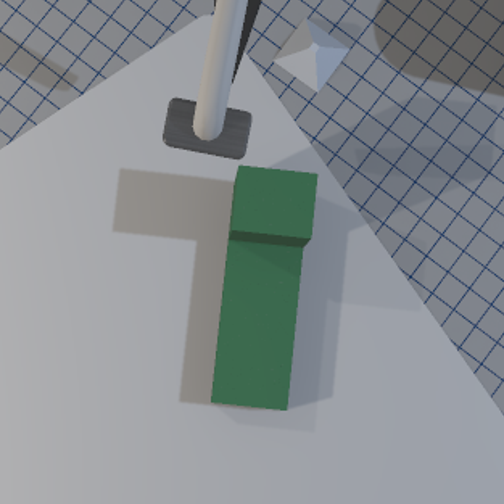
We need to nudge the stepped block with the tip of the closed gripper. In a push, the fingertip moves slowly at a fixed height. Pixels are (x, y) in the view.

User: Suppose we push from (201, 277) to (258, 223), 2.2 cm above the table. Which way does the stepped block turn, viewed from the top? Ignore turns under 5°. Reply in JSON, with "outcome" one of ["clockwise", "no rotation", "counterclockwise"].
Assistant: {"outcome": "clockwise"}
